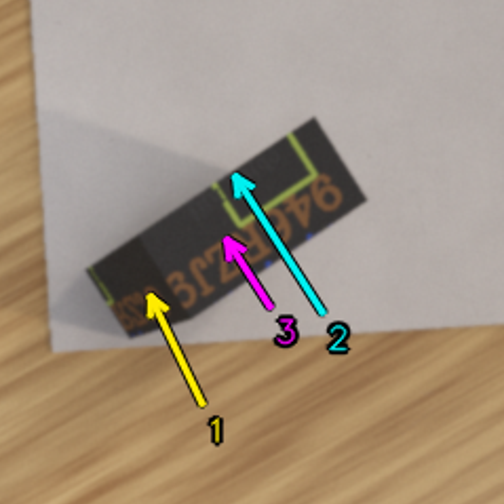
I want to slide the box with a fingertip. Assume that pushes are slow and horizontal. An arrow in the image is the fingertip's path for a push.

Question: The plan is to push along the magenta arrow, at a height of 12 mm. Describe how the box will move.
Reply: It slides, and turns counterclockwise by about 10° (seen from above).
